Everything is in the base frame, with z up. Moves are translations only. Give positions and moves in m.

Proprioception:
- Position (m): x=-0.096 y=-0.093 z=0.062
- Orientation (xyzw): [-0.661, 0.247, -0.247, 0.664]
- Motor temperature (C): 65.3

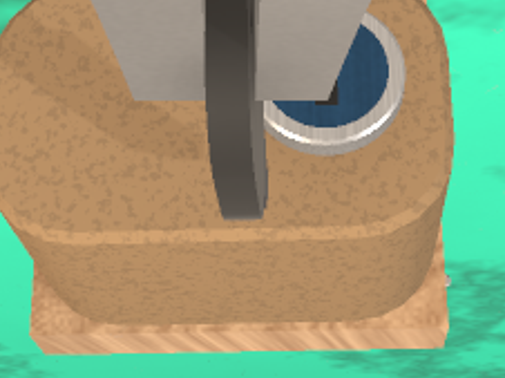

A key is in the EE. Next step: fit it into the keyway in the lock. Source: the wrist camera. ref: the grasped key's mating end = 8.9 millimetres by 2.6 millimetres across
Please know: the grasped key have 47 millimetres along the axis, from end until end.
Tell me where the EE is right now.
x=-0.096 y=-0.093 z=0.062
